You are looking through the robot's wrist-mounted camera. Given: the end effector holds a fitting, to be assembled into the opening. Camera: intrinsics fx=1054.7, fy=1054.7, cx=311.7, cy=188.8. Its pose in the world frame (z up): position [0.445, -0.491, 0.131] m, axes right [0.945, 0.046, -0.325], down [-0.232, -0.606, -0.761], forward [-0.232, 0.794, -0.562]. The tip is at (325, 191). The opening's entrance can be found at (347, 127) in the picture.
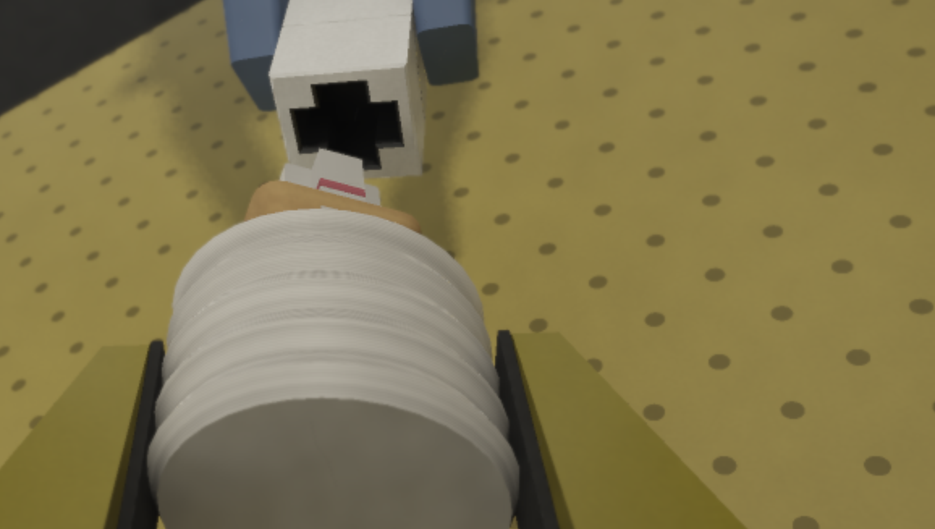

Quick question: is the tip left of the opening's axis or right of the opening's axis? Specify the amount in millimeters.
left, 1.5 mm
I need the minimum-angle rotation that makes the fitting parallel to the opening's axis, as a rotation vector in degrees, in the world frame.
[3, 0, -9]
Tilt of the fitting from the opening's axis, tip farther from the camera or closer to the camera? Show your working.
Tip at (325, 191)
50 mm back along its center line: (334, 469)
If it were straight, that would be at (271, 499)
The difference has a component of 34.9 px closer to the camera
At about 6.12 px/mm, that's 34.9 / 6.12 = 5.7 mm
Its tail end leans asin(5.7 / 50) = 7° that way, so its tip points farther from the camera
Answer: farther
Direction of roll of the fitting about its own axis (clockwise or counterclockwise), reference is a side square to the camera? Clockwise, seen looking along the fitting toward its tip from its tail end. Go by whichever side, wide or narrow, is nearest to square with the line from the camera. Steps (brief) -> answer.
Across its tip, its midline runs from (281, 179) to (368, 203)
Square to the camera, that would run from (279, 193) to (371, 190)
So it's rolled about 20° clockwise
Answer: clockwise
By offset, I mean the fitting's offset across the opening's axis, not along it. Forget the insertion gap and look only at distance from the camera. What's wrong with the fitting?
Too far from the camera.
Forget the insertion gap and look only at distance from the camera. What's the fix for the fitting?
Move it toward the camera.
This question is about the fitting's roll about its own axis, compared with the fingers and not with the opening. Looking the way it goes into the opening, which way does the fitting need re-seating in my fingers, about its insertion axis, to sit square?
Counterclockwise
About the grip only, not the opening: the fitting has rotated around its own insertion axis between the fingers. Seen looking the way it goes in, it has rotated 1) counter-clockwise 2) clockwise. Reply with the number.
2
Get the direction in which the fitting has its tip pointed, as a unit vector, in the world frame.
[-0.08, 1.00, -0.06]
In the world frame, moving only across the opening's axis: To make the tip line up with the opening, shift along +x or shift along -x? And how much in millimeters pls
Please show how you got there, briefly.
Move right ≈ 1.5 mm, along [0.90, -0.07, -0.44]
Move farther from the camera ≈ -5.0 mm, along [-0.44, 0.03, -0.90]
x: 1.5 × 0.9 + -5.0 × -0.44 = 3.6 mm
Answer: +x, 3.6 mm
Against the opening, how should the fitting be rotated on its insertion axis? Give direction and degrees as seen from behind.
Anticlockwise 27°
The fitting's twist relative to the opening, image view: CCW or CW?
CW
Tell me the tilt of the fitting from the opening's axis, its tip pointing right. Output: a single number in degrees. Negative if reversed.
-6
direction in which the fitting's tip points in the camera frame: [-0.01, -0.54, 0.84]
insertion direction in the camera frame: [0.12, -0.62, 0.78]
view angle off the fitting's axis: 33 degrees
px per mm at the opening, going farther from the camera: 5.8
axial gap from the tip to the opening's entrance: 8.6 mm
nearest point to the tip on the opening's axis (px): (341, 164)
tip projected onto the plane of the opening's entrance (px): (331, 154)
